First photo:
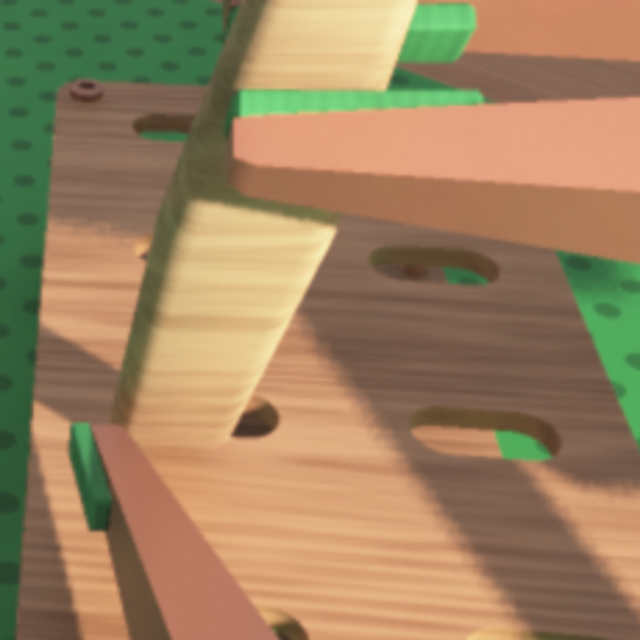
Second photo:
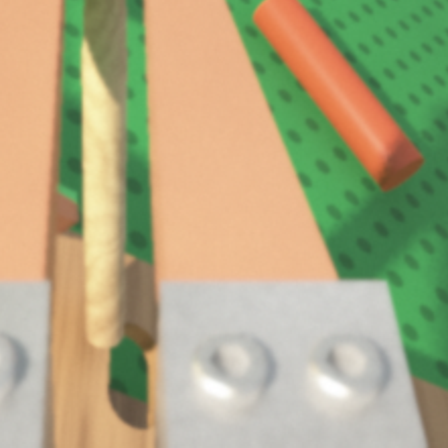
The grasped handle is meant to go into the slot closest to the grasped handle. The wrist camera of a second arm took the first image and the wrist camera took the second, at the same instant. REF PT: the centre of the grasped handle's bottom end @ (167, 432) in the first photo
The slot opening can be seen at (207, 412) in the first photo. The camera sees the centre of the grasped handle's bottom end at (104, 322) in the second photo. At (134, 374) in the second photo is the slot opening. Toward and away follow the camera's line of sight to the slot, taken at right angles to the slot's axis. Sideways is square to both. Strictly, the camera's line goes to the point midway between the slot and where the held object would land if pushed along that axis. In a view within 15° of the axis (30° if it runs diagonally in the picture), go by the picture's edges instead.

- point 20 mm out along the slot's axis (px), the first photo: (230, 293)
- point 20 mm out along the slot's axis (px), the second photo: (198, 305)
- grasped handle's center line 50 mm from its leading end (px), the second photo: (104, 92)
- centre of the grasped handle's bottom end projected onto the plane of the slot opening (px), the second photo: (99, 328)
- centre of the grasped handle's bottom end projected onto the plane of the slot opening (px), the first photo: (165, 442)
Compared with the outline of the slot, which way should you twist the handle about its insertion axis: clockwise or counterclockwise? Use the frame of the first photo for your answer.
Twist it clockwise.
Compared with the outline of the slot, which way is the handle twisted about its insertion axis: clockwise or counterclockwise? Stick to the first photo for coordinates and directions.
It's twisted counterclockwise.
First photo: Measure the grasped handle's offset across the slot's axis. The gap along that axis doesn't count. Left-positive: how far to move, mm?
-4.7 mm
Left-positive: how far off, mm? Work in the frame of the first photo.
4.7 mm
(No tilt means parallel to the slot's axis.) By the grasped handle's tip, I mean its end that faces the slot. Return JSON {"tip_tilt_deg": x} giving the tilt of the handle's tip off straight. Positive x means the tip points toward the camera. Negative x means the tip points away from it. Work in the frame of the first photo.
{"tip_tilt_deg": -29}
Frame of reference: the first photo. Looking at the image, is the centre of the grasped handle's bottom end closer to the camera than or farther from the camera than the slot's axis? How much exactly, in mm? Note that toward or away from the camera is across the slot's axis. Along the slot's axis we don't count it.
closer, 7.7 mm
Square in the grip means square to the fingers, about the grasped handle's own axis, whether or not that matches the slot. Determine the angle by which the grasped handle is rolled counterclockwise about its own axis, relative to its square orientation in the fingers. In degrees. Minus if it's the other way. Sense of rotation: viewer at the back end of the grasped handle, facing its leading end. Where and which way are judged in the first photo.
0
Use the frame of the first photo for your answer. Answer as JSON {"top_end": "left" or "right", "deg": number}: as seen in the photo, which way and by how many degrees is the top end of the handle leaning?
{"top_end": "right", "deg": 4}
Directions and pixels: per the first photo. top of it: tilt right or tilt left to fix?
left
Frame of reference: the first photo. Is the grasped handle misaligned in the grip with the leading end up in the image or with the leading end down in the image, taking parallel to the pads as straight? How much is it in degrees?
0°
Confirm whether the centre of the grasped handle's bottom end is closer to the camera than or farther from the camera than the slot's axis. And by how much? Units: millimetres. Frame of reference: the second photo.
farther, 1.2 mm
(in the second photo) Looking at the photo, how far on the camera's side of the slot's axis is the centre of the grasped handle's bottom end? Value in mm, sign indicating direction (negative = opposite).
-1.2
